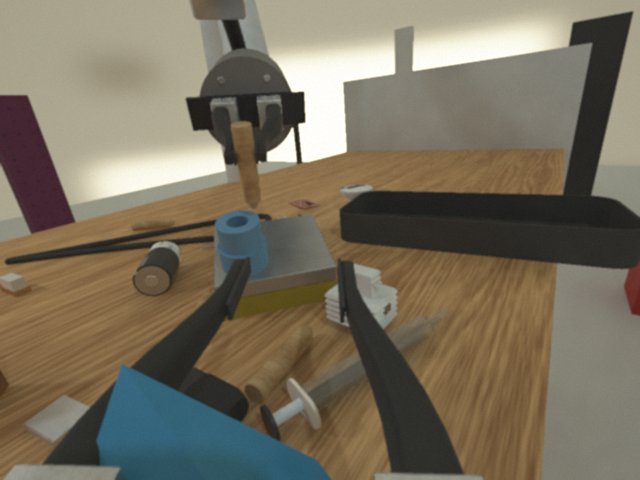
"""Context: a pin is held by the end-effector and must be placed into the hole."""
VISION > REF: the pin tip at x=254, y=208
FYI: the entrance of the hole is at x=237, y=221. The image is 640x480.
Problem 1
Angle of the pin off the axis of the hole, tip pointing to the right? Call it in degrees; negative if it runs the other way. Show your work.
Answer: Tip at x=254, y=208
30 mm back along its center line: x=246, y=160
If it were straight, that would be at x=246, y=160
The difference has a component of 0.0 px to the right
At about 1.86 px/mm, that's 0.0 / 1.86 = 0.0 mm
Its tail end leans asin(0.0 / 30) = 0° that way
Answer: 0
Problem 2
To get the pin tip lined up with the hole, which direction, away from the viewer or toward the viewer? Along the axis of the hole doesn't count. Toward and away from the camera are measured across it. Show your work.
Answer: Tip at x=254, y=208, hole at x=237, y=221
Gap along the axis ≈ 4.6 mm
Pushed straight in, it lands at x=255, y=214
Its miss has a component of 4.0 px away from the viewer
Scale that way ≈ 0.85 px/mm
Offset = 4.0 / 0.85 = 4.7 mm
Answer: Toward
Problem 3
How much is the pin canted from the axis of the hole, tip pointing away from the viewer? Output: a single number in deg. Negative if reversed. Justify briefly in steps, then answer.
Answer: If it were straight, the pin would be seen about 61° from end-on
It's seen about 61° from end-on
Its tail end leans 61 - 61 = 0°
Answer: 0
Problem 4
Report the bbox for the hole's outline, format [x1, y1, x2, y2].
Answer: [226, 215, 248, 227]
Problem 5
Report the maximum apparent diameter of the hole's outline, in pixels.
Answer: 22
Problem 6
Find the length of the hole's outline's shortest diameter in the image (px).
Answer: 11
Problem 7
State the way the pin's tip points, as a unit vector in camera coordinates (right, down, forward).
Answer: [0.02, 0.81, 0.58]
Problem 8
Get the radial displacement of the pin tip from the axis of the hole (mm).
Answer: 12.1
